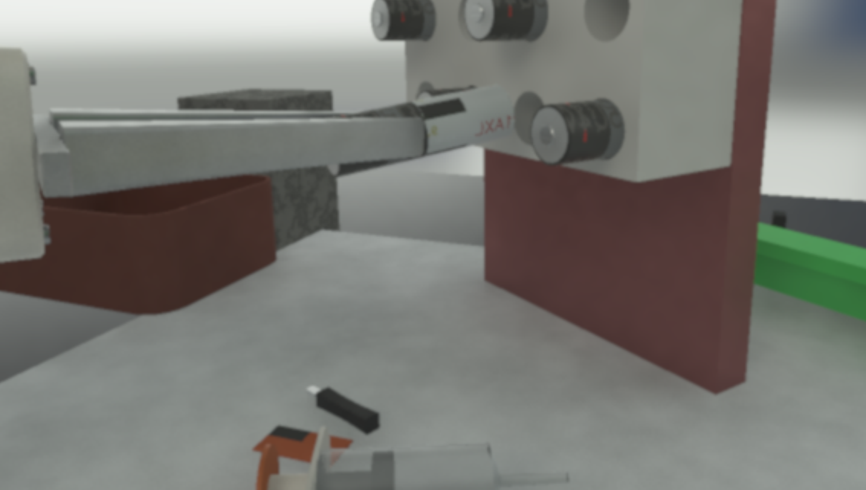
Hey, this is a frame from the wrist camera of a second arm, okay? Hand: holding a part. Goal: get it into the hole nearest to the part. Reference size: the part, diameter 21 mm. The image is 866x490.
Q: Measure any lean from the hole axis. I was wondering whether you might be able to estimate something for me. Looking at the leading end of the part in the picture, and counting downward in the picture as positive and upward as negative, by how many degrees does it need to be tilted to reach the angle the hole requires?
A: +6°

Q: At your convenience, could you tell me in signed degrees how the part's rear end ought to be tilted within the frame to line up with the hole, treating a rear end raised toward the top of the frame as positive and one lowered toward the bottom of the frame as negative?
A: +6°

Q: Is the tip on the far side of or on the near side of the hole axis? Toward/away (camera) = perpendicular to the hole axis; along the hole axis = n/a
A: near side

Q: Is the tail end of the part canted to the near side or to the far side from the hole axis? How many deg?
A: far side, 7°

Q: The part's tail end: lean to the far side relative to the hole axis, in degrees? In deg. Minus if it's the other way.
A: 7

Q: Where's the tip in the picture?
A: [500, 111]

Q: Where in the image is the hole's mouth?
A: [529, 118]

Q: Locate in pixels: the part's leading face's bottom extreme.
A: [505, 137]

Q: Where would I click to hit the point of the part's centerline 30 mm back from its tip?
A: [431, 126]

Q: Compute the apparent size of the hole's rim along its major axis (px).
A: 54 px

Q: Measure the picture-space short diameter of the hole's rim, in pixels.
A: 34 px

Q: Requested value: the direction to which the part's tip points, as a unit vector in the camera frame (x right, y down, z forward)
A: [0.89, -0.23, 0.40]

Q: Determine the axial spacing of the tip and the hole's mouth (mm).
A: 17 mm

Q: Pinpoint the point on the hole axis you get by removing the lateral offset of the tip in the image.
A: [496, 121]

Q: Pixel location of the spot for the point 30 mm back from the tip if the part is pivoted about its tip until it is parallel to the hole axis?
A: [434, 117]

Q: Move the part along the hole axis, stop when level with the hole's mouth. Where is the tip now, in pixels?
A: [534, 108]
